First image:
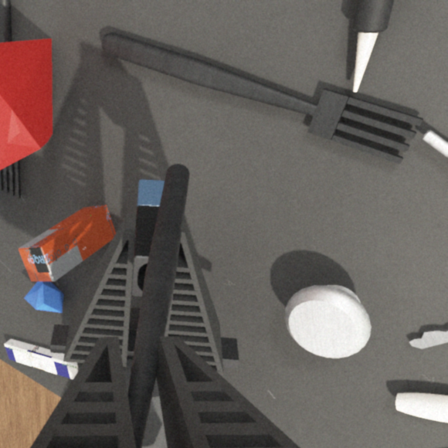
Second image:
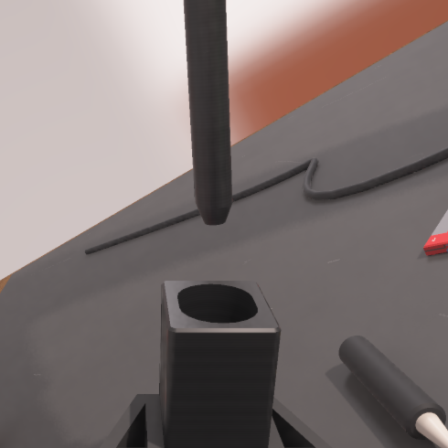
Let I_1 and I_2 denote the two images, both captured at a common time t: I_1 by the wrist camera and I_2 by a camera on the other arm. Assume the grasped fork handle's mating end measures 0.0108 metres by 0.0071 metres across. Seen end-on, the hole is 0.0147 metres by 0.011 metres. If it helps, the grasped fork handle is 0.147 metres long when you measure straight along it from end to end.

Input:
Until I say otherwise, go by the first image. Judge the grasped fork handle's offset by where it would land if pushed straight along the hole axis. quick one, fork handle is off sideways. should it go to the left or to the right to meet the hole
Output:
to the left
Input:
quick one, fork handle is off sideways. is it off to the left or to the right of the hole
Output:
to the right
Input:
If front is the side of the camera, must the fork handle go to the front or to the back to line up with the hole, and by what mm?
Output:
To the back, 42.1 mm.
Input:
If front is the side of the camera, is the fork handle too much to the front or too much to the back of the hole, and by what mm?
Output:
Too much to the front, 42.1 mm.
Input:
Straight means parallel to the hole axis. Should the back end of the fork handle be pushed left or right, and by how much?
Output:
Right, 6°
